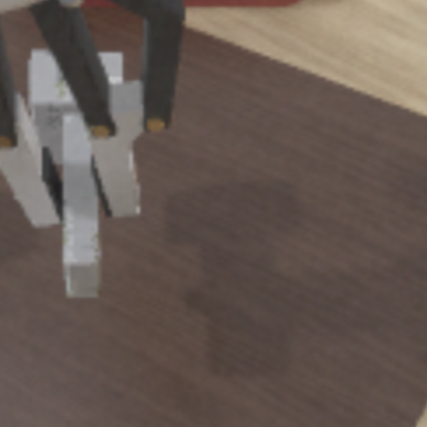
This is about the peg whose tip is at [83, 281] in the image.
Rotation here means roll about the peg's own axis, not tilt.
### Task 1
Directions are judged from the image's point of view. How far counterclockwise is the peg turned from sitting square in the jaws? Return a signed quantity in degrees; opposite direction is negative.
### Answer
-9.1
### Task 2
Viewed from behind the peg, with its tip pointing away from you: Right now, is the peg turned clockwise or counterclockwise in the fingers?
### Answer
Counterclockwise
